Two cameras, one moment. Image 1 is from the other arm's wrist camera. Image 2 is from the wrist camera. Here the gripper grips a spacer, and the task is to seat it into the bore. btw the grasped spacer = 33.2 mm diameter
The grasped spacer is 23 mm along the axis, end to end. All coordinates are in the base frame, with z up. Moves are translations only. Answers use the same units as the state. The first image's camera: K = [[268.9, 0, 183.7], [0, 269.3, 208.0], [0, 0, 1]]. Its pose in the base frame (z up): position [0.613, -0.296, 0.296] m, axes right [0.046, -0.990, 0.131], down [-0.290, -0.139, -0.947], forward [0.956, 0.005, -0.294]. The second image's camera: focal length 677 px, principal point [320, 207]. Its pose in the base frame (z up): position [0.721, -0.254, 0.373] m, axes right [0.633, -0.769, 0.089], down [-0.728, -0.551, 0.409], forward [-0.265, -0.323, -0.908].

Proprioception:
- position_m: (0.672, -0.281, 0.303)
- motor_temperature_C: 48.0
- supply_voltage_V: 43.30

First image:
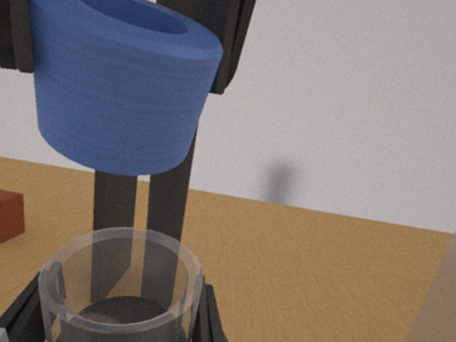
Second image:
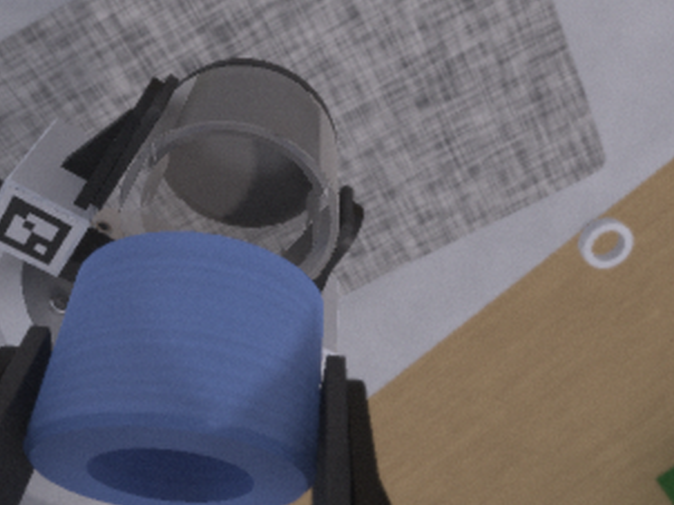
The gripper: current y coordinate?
-0.281 m
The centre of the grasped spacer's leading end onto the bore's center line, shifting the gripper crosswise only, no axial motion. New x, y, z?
(0.665, -0.285, 0.302)
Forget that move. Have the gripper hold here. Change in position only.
(0.000, 0.000, 0.000)
